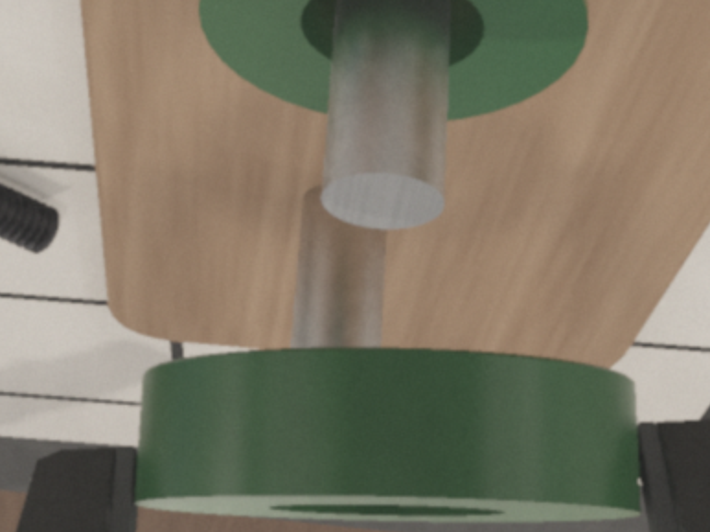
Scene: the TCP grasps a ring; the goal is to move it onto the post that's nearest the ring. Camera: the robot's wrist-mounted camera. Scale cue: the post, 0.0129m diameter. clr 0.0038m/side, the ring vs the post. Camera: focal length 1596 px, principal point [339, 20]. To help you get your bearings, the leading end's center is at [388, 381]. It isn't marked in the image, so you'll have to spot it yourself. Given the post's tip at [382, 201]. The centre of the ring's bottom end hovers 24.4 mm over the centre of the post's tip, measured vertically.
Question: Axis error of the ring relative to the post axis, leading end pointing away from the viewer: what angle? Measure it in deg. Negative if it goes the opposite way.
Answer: -14
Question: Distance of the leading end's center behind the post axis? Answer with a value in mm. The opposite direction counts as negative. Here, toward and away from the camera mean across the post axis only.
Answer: -13.3
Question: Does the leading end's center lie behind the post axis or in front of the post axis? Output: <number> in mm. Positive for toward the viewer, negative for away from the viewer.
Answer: 13.3
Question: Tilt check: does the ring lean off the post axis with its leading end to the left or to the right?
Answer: Left
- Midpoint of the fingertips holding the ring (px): [386, 444]
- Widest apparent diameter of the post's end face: 123 px
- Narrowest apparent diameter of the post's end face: 55 px
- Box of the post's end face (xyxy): [321, 173, 444, 228]
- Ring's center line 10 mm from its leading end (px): [386, 498]
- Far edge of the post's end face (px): [381, 228]
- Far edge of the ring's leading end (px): [383, 407]
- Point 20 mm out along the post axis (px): [372, 386]
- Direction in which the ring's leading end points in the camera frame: [0.02, -0.94, 0.34]
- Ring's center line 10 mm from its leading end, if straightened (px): [382, 493]
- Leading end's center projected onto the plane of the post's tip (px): [399, 141]
